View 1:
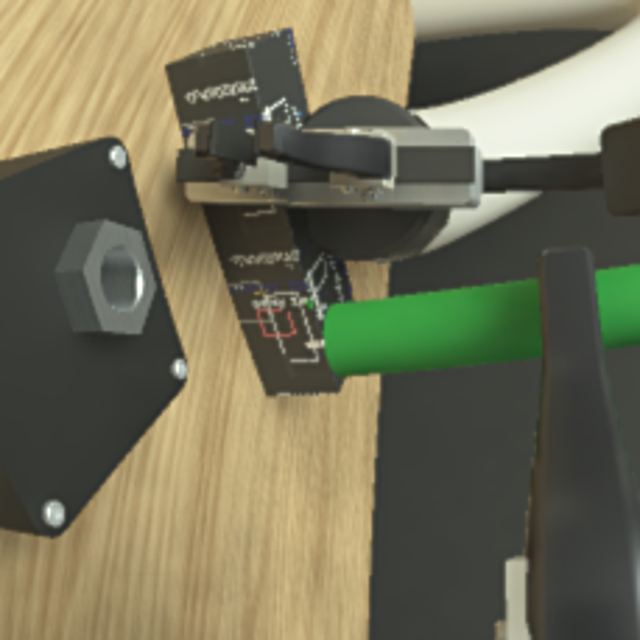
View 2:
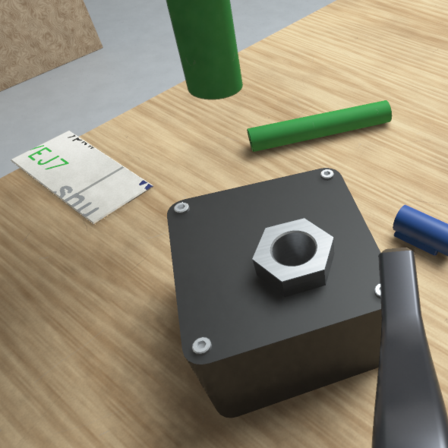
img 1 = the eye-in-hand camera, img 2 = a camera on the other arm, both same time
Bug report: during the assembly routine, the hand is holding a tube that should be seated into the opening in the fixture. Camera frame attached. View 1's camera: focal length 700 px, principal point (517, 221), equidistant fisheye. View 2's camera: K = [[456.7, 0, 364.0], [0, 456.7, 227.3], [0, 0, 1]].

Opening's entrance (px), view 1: (121, 278)
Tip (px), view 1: (339, 340)
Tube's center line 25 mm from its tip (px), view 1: (477, 325)
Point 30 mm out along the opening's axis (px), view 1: (240, 267)
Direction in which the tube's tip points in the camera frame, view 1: [-0.98, 0.14, 0.14]
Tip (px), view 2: (215, 86)
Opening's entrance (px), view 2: (293, 247)
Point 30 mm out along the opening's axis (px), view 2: (282, 176)
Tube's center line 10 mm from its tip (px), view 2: (207, 45)
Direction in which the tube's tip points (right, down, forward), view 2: [-0.05, 0.71, 0.70]
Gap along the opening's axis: 0.0521 m
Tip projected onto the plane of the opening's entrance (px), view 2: (251, 229)
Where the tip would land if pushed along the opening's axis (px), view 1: (107, 351)
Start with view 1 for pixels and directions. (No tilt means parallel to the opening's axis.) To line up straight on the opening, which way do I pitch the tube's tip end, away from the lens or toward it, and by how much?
Toward the lens, 3°
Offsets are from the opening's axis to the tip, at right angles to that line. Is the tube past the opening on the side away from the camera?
No
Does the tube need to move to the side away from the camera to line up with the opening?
Yes
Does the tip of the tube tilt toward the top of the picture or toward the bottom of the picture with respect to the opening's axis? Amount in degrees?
2° down
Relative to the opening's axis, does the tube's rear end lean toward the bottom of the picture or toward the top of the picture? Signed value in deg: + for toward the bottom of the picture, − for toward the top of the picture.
-2
